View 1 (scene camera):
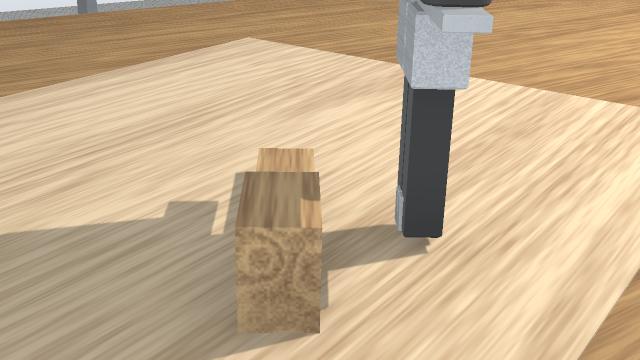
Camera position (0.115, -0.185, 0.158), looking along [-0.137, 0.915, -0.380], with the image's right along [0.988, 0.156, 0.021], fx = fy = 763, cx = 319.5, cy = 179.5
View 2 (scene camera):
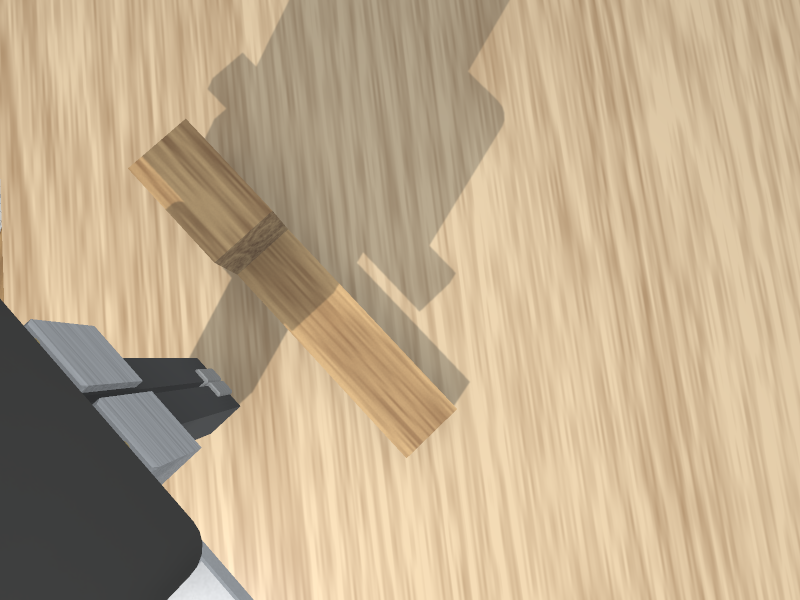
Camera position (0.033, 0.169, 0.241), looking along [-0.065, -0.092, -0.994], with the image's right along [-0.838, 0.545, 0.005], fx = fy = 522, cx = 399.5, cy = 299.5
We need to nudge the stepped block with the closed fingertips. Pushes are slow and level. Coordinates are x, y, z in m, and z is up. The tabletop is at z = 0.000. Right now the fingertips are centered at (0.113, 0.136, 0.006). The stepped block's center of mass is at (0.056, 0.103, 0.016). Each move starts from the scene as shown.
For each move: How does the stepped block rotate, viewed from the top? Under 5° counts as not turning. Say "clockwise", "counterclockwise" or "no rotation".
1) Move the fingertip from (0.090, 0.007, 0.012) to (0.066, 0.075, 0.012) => no rotation
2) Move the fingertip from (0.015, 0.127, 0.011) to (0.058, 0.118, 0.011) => clockwise
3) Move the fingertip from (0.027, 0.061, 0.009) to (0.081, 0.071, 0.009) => counterclockwise
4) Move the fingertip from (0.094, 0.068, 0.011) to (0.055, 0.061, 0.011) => clockwise
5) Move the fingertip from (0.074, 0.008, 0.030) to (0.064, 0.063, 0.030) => no rotation
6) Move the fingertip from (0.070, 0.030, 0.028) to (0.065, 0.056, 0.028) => no rotation
